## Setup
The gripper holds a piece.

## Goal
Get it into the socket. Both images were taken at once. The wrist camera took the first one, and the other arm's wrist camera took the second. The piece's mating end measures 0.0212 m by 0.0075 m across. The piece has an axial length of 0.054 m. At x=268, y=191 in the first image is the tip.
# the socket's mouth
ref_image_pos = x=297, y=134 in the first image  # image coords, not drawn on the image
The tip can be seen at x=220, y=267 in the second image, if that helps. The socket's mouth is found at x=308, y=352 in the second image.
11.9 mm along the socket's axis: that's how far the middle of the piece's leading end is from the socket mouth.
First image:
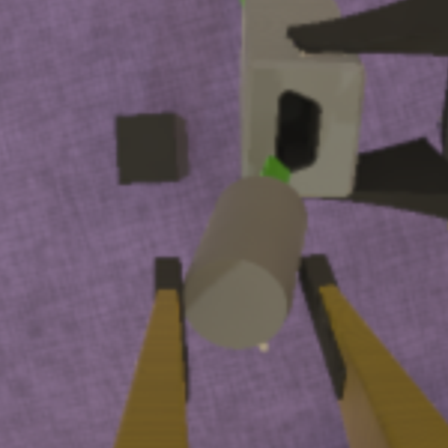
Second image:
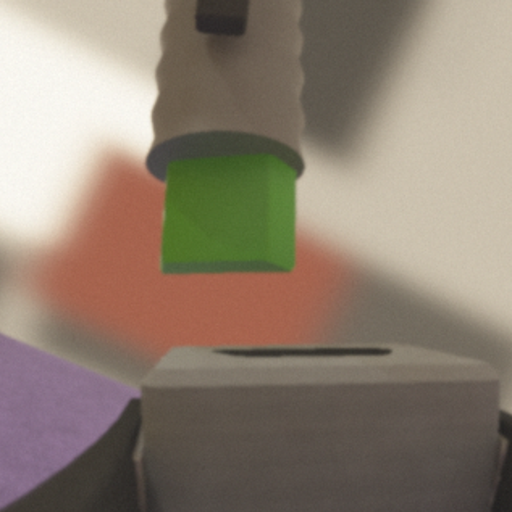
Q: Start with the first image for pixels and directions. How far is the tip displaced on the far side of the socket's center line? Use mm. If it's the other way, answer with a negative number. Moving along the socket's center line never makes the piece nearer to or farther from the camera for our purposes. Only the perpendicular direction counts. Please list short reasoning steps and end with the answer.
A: The first image: tip at x=268, y=191, socket at x=297, y=134
The second image: tip at x=220, y=267, socket at x=308, y=352
Let g be the gap along the axis, d the offset away from the first image's camera, and s the offset to the right in the first image
s ≈ -9.6 mm
In the first image it looks 13.7 mm out along the axis: 0.44 g + 0.89 d + 0.04 s = 13.7
In the second image it looks 12.3 mm out along the axis: 1.0 g - 0.03 d - 0.08 s = 12.3
Solving: g = 11.8 mm, d = 10.0 mm
Answer: 10.0

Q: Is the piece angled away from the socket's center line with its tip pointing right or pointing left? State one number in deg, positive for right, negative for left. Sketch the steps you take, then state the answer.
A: Tip at x=268, y=191
50 mm back along its center line: x=237, y=295
If it were straight, that would be at x=276, y=310
The difference has a component of 37.1 px left
At about 4.77 px/mm, that's 37.1 / 4.77 = 7.8 mm
Its back end leans asin(7.8 / 50) = 9° that way, so its tip points right
Answer: 9

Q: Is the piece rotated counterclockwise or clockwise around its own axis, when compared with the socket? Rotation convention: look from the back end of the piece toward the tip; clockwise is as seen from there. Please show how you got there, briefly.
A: Across its tip, its midline runs from x=256, y=186 to x=281, y=196
Matched to the socket, that would run from x=255, y=190 to x=282, y=193
So it's rolled about 16° clockwise
Answer: Clockwise

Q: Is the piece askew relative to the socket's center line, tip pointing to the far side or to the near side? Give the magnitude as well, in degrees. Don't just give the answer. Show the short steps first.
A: Tip at x=268, y=191
50 mm back along its center line: x=237, y=295
If it were straight, that would be at x=276, y=310
The difference has a component of 16.8 px to the near side
At about 3.71 px/mm, that's 16.8 / 3.71 = 4.5 mm
Its back end leans asin(4.5 / 50) = 5° that way, so its tip points to the far side
Answer: 5° to the far side

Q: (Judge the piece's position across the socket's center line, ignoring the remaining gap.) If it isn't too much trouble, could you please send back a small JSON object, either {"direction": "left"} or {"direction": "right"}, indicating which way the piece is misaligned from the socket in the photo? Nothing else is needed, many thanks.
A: {"direction": "left"}
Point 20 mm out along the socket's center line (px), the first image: x=303, y=169
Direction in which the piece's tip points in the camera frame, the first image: [0.26, -0.32, 0.91]
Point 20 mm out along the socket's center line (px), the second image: x=306, y=203
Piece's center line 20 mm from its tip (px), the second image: x=225, y=145
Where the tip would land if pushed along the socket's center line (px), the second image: x=221, y=348
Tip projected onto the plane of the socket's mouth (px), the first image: x=267, y=170
